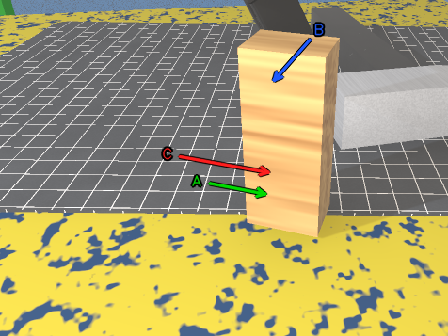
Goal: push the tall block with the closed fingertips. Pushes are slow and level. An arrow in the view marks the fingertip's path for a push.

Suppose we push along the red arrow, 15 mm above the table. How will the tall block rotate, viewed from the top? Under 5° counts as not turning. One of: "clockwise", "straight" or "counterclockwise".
clockwise
